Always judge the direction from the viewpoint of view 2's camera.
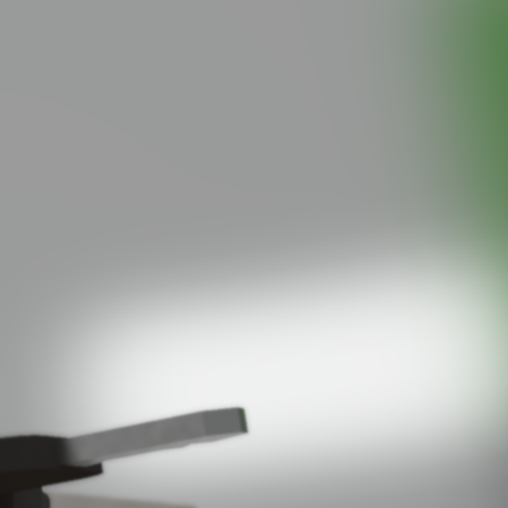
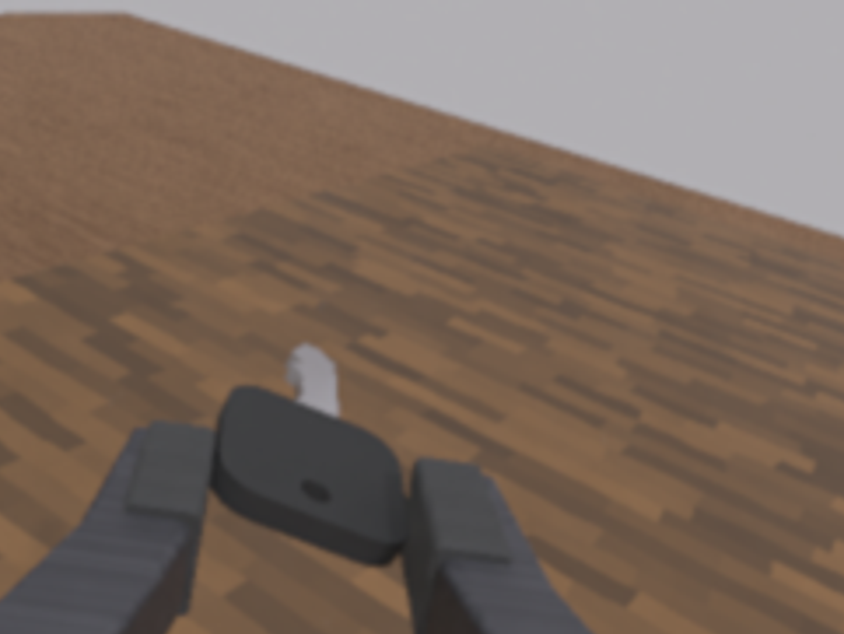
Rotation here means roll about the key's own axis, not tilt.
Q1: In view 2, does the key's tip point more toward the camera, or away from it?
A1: away
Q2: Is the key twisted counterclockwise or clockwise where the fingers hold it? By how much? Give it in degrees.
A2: clockwise, 16°
